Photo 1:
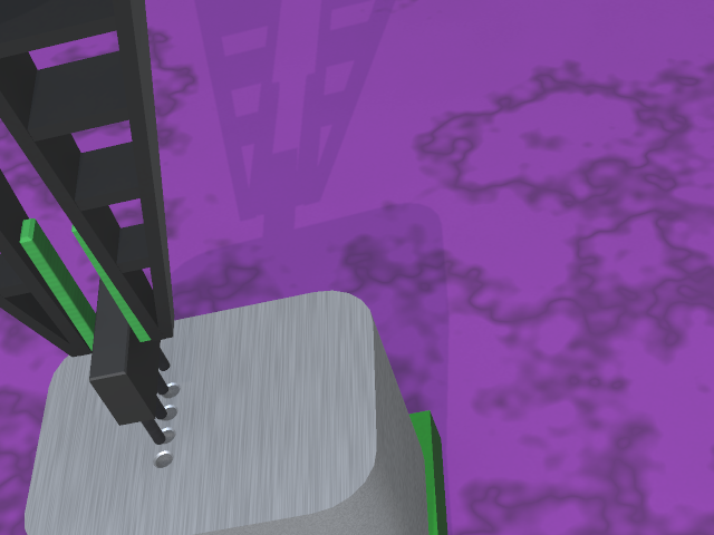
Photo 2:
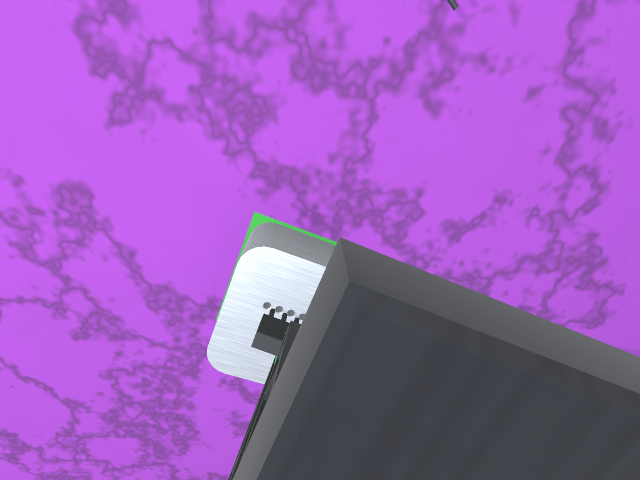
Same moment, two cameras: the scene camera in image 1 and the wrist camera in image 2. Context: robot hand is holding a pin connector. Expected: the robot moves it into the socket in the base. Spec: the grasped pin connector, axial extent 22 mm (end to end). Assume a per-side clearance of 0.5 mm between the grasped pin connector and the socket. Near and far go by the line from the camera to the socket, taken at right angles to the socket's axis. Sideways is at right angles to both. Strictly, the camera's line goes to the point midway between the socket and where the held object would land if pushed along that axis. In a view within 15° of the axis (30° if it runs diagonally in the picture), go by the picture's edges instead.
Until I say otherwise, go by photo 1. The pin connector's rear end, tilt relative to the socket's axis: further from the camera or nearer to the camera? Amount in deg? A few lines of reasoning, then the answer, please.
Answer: If it were straight, the pin connector would be seen about 47° from end-on
It's seen about 42° from end-on
Its rear end leans 47 - 42 = 5° nearer to the camera, so its leading end points further from the camera
Answer: nearer, 5°
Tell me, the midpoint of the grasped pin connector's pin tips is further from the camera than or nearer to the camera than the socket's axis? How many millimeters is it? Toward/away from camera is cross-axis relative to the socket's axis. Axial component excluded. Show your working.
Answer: Photo 1: leading end at (162, 402), socket at (167, 424)
Photo 2: leading end at (290, 317), socket at (285, 311)
Let g be the gap along the axis, d the offset away from photo 1's camera, and s the offset to the right in photo 1
s ≈ 1.1 mm
In photo 1 it looks 3.6 mm out along the axis: 0.72 g + 0.69 d = 3.6
In photo 2 it looks 2.3 mm across the axis (right is positive): 0.99 d + 0.11 s = 2.3
Solving: g = 2.9 mm, d = 2.2 mm
Answer: further, 2.2 mm
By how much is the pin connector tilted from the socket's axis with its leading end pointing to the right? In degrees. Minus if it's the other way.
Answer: +2
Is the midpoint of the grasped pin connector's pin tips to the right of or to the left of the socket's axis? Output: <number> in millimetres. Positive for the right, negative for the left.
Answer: +1.1
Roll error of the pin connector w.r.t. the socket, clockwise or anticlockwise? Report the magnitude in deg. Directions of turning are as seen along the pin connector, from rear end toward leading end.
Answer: 0°
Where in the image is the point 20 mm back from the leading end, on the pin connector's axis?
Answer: (117, 331)
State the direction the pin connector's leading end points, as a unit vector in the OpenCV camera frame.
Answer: [0.26, 0.63, 0.73]
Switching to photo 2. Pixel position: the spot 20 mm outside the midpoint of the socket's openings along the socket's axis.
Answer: (284, 341)
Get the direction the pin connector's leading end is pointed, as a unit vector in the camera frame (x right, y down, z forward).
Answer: [0.02, -0.27, 0.96]
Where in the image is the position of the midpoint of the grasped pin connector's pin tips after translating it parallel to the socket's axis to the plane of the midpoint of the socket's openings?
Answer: (290, 313)
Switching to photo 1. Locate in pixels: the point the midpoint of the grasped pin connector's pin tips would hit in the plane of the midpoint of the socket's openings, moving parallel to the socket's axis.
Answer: (168, 413)
